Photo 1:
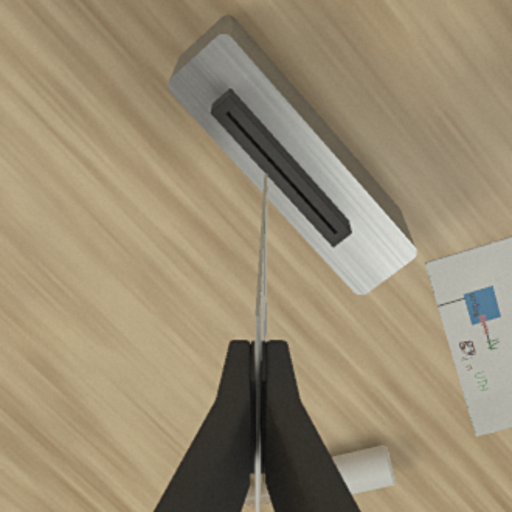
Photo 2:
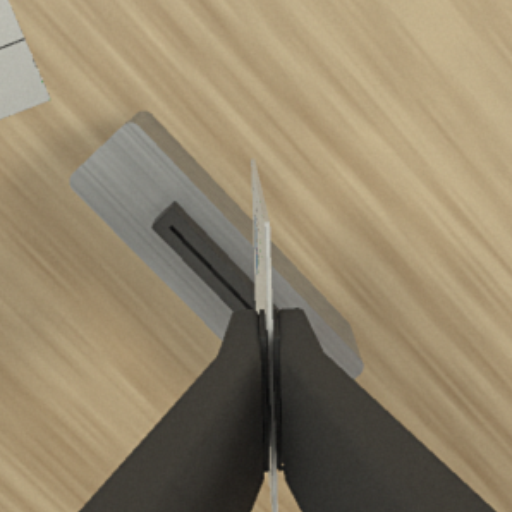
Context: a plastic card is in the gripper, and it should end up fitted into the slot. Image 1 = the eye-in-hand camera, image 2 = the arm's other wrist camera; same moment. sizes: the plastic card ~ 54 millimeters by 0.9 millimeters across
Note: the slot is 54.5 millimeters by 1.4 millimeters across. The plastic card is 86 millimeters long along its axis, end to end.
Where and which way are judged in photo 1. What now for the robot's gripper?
Turn the plastic card 41 degrees anticlockwise, as seen from its back end. Move the plastic card 6.2 mm to the right and 15.7 mm toward the viewer. Then guide it straight in.

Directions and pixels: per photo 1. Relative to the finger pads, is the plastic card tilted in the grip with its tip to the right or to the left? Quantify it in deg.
Right, 1 degree
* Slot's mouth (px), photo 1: (283,174)
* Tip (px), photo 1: (265,258)
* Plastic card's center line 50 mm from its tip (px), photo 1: (261,342)
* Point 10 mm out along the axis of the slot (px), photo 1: (283,184)
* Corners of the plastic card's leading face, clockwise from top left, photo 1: (264,177), (267,177), (266,333), (263,333)
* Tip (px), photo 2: (256,266)
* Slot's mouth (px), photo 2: (237,295)
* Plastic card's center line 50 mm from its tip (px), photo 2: (263,322)
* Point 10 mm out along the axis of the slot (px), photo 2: (236,305)
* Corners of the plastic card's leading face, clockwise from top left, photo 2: (251,164), (254,164), (261,364), (257,364)
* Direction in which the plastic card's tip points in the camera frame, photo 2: [-0.07, -0.25, 0.97]
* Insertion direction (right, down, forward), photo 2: [-0.04, -0.27, 0.96]
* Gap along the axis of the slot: 31.3 mm
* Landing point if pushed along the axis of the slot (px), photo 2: (255,240)
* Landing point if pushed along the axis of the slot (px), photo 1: (265,220)

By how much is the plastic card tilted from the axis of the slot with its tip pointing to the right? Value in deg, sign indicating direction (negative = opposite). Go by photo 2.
-1

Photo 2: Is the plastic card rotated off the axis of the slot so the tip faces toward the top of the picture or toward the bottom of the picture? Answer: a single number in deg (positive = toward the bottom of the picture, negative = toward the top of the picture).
+1
